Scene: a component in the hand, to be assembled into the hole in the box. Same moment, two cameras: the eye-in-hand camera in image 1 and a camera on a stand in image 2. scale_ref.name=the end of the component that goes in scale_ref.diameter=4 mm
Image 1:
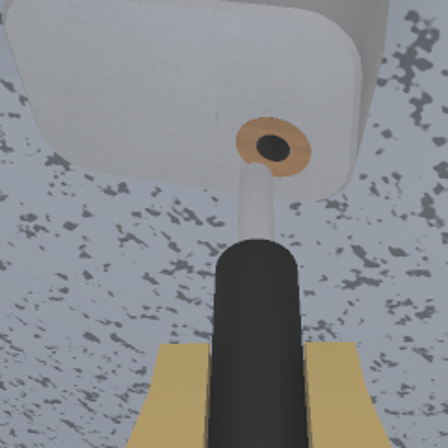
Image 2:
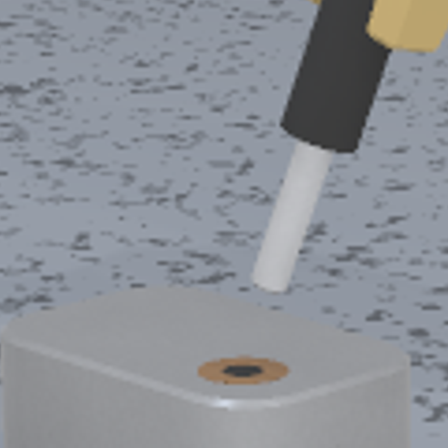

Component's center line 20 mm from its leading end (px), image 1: (256, 284)
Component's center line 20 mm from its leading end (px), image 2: (324, 119)
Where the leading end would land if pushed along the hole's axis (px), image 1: (272, 125)

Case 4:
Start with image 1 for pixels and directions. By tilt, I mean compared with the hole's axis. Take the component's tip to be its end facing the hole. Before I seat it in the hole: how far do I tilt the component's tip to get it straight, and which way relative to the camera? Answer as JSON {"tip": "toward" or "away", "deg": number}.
{"tip": "toward", "deg": 15}

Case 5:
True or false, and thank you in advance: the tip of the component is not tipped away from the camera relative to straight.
False
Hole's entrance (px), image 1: (273, 148)
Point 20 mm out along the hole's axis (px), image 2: (240, 191)
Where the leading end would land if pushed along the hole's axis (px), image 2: (267, 363)
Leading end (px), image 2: (267, 288)
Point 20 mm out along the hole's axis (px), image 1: (234, 268)
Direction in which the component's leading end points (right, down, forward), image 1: [0.01, -0.74, 0.68]

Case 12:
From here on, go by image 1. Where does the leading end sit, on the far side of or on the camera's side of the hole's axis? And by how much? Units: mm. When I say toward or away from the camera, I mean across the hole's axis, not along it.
4 mm to the camera's side

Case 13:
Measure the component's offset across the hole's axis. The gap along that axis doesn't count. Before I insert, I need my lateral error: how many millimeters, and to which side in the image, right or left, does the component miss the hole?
1 mm, left

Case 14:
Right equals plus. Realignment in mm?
1 mm
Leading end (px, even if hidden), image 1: (255, 174)
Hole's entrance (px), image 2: (243, 371)

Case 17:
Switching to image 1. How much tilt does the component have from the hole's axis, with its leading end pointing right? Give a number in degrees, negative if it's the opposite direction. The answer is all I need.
-11

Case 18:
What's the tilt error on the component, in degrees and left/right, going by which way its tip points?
11° left
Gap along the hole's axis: 9 mm

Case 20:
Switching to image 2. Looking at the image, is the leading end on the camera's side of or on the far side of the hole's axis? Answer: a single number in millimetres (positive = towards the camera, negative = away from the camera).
-3
